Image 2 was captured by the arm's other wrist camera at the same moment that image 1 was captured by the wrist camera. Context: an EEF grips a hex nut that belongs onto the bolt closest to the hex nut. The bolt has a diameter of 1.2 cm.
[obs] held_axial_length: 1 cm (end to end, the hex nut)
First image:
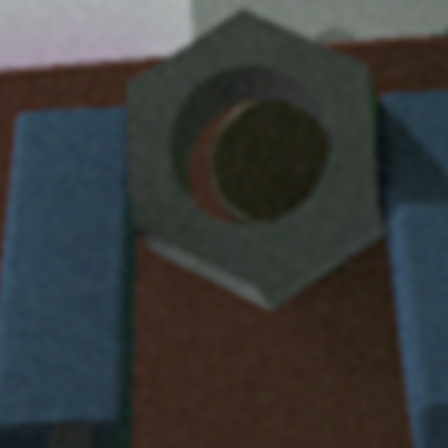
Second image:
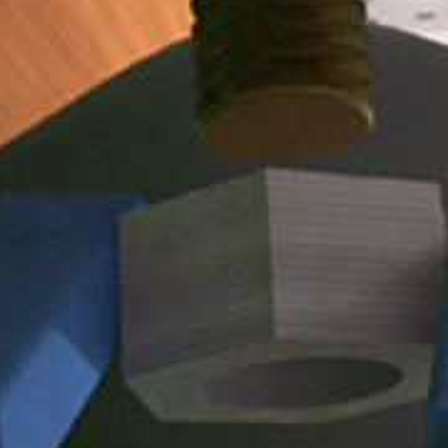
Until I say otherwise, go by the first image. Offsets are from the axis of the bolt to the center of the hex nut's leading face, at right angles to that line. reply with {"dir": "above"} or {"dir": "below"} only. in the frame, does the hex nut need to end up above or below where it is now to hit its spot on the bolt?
{"dir": "above"}
